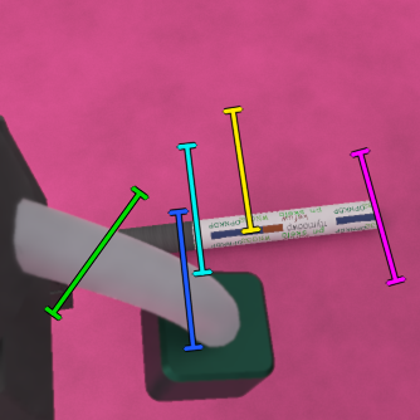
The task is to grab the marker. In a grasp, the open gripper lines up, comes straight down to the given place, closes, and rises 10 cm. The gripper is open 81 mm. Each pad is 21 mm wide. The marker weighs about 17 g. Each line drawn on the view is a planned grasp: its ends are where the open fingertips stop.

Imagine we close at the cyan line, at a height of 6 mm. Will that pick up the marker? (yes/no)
yes
